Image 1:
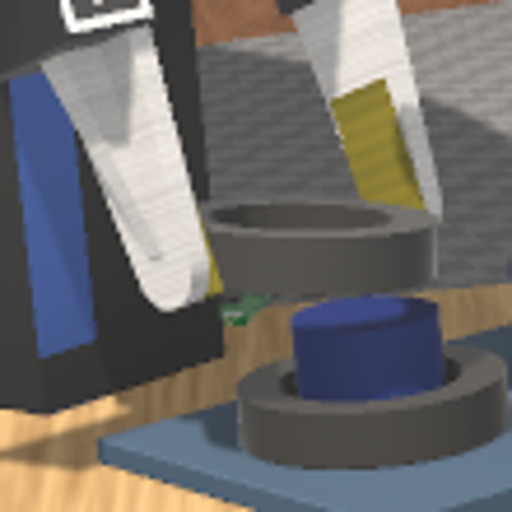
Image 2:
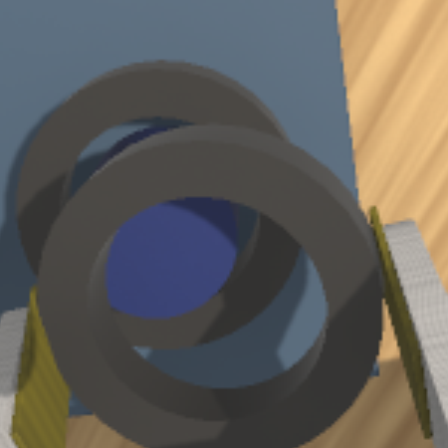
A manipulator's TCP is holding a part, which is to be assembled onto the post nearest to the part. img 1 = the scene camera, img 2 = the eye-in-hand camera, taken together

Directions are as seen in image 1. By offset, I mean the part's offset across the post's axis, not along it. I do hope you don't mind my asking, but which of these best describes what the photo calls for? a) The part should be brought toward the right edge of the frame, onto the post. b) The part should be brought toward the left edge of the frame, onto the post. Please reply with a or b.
a
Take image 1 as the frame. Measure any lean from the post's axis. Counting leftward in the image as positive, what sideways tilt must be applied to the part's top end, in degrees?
6°
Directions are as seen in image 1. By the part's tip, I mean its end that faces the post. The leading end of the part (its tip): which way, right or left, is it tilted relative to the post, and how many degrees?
Left, 6°
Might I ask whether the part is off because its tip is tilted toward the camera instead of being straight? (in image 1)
Yes
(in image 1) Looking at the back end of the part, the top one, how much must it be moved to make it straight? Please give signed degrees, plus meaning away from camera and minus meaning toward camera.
-4°
